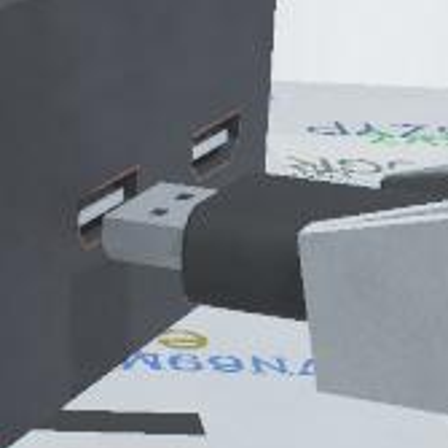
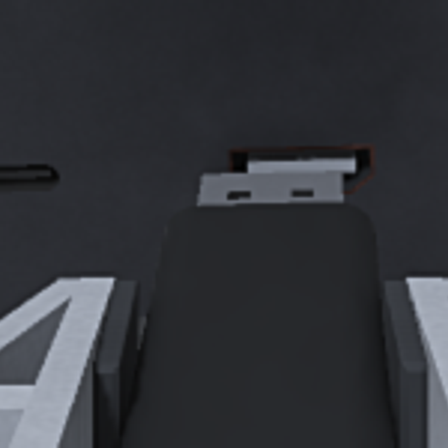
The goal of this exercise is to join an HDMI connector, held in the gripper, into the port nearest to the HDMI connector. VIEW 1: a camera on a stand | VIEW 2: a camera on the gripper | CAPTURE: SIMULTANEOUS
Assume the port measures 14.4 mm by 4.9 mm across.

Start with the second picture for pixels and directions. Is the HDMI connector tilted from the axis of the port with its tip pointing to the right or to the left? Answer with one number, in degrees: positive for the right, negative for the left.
1
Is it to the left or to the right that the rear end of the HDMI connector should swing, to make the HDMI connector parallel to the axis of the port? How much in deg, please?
right, 1 degree
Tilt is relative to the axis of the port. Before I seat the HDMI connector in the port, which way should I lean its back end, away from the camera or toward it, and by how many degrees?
Away from the camera, by 2 degrees.
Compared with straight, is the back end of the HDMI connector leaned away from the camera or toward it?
Toward the camera
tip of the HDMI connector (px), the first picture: x=129, y=222
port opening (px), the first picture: x=108, y=208
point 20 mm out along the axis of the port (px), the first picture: x=305, y=243
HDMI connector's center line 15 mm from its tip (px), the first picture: x=279, y=243
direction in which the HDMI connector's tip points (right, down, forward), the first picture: [-0.91, -0.05, 0.41]
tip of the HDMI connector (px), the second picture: x=273, y=191
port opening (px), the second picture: x=301, y=171
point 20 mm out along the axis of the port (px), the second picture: x=302, y=299
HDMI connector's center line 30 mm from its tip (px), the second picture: x=260, y=405
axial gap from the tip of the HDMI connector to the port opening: 3 mm
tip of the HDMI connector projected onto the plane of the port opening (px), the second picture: x=273, y=172
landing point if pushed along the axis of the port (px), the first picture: x=96, y=216
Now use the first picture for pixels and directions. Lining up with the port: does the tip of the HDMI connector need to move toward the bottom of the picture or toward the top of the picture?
up
